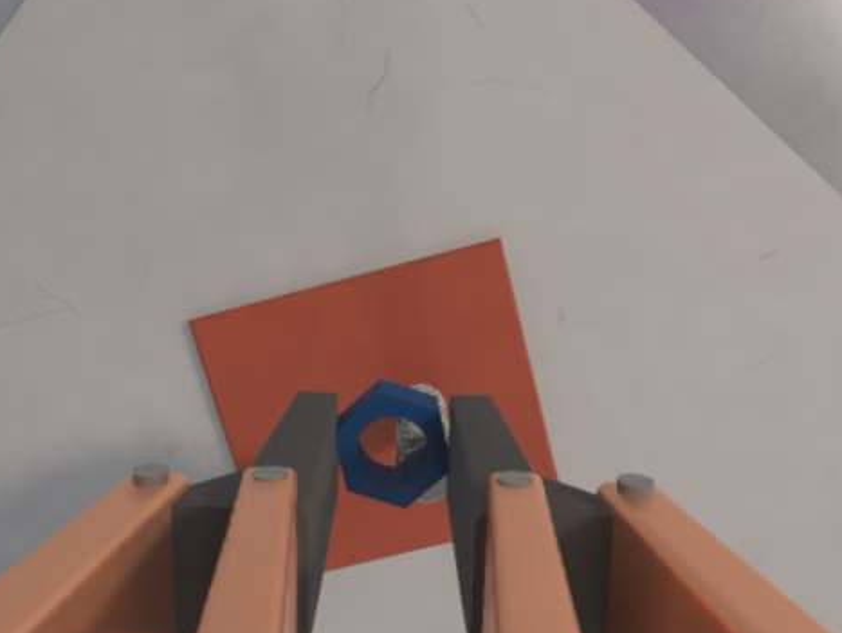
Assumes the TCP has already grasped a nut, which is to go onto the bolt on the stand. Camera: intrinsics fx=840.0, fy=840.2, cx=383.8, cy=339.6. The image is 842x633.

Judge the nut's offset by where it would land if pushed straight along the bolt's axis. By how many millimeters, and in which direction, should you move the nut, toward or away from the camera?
8.5 mm away from the camera
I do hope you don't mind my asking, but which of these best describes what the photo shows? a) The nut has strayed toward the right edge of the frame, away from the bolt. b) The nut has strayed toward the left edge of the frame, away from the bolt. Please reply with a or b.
b
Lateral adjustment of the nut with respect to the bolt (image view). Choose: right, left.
Right
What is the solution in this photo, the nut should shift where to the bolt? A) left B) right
B
